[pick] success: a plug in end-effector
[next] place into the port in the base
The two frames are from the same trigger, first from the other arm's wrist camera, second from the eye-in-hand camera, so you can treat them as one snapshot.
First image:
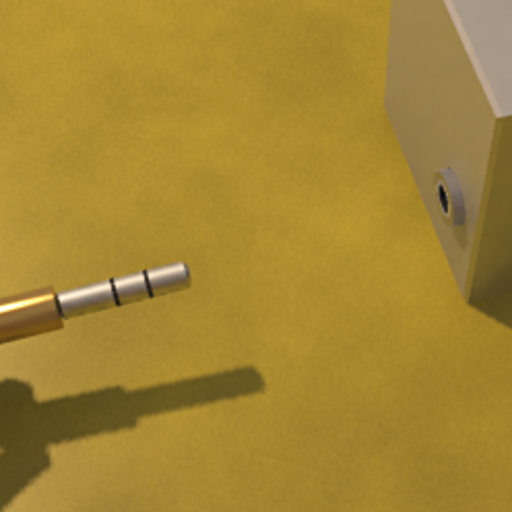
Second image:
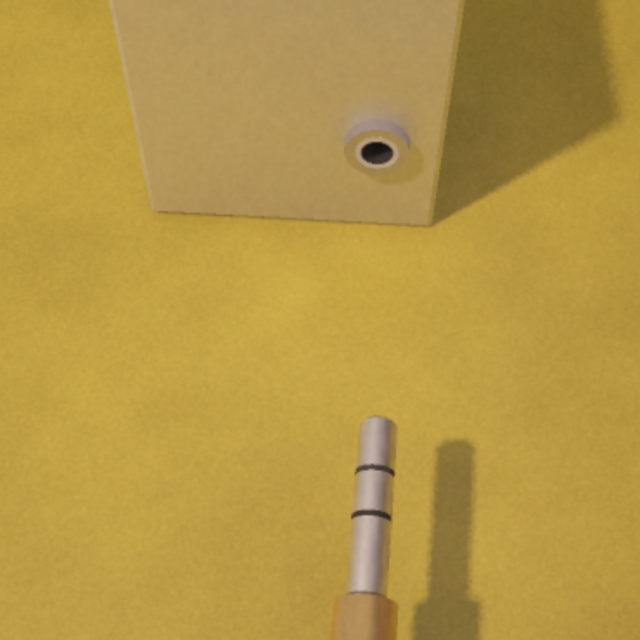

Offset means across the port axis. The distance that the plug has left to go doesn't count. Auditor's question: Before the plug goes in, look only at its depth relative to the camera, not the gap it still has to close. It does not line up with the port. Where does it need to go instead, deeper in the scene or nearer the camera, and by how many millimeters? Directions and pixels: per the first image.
Deeper in the scene, 1.0 mm
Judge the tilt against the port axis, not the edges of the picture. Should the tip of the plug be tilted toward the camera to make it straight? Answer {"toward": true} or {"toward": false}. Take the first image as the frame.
{"toward": false}
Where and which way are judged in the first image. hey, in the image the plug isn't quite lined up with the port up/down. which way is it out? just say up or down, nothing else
down
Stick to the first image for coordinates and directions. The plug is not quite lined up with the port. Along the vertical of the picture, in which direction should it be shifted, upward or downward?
Upward
